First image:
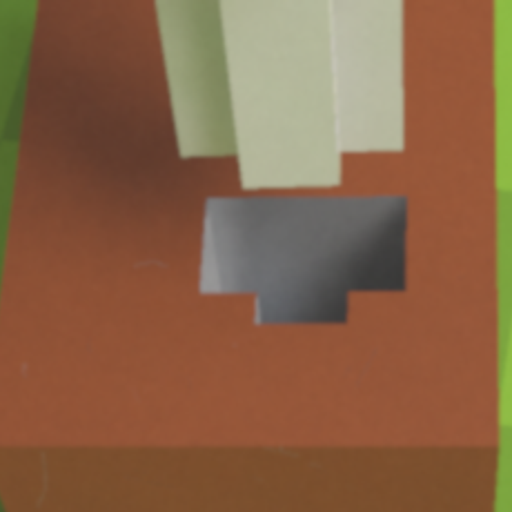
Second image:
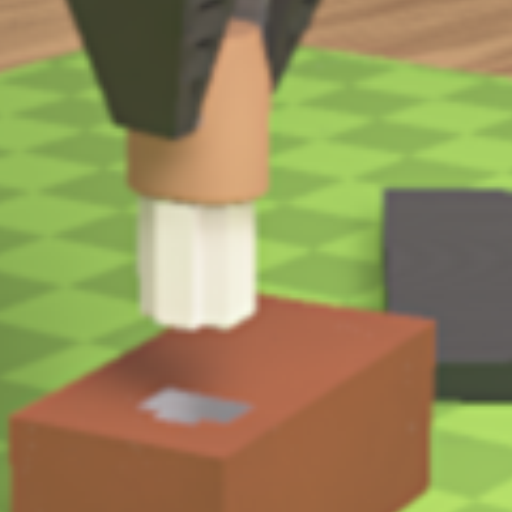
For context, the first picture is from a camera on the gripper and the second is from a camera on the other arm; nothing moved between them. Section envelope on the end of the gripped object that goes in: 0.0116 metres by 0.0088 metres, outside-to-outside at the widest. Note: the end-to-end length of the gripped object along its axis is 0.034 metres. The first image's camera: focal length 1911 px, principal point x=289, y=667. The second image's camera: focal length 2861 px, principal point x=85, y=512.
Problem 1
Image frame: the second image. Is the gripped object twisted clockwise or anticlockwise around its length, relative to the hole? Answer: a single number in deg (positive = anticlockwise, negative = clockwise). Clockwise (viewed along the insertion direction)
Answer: +2
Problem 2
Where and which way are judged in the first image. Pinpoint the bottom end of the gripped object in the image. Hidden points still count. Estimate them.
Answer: x=292, y=107
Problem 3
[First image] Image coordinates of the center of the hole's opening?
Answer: x=304, y=243
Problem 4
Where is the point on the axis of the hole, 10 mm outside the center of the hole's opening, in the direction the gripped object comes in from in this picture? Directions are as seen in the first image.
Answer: x=294, y=126
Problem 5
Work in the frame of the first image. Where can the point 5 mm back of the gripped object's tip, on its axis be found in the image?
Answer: x=286, y=38
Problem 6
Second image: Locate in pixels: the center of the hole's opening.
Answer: x=196, y=406
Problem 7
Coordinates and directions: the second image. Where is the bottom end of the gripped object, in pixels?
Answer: x=196, y=314
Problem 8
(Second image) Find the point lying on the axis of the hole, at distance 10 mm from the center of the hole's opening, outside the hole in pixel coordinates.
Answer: x=196, y=326
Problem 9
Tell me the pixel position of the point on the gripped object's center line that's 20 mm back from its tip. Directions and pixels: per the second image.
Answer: x=197, y=148
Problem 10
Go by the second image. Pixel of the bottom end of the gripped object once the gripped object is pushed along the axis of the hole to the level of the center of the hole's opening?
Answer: x=196, y=406
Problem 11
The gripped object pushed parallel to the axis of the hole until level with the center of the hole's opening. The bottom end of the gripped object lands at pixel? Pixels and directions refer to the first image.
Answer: x=304, y=243
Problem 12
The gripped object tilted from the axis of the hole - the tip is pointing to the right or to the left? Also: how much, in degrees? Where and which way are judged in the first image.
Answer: 0°
